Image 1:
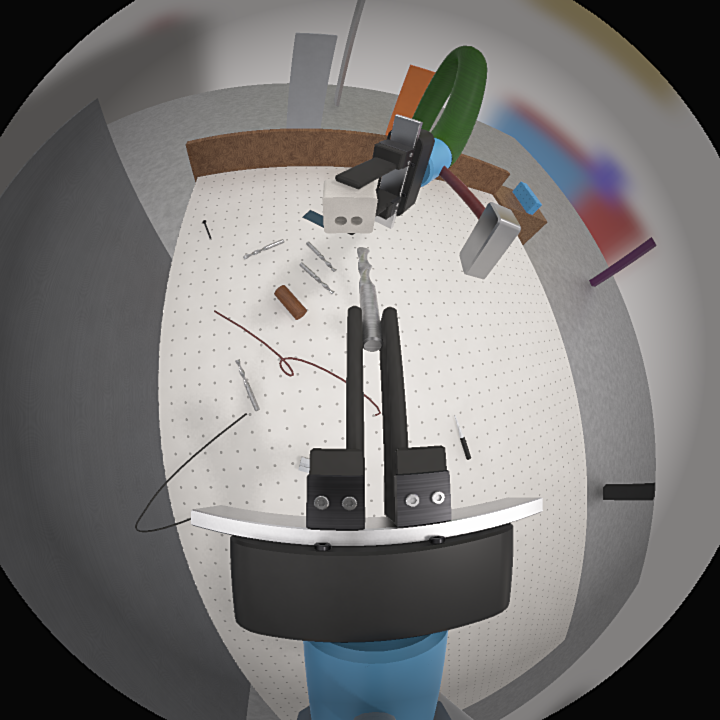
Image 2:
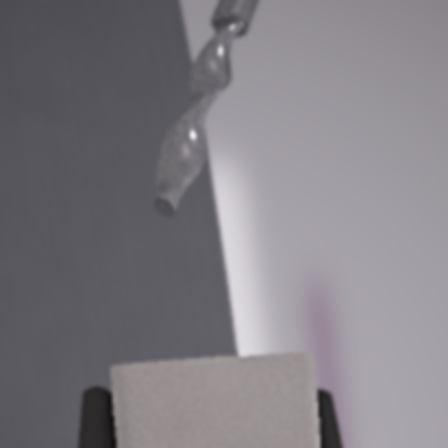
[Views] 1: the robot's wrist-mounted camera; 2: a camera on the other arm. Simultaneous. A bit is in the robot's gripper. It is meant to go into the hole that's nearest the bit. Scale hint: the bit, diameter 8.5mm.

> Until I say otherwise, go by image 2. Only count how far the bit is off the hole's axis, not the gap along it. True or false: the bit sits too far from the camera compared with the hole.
False
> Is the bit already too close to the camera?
Yes
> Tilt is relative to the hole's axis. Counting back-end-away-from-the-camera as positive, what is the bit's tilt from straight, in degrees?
5.6 degrees
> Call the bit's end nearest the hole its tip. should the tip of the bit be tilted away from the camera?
yes
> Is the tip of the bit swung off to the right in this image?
No.
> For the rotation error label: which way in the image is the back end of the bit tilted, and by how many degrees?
Right, 21.4°
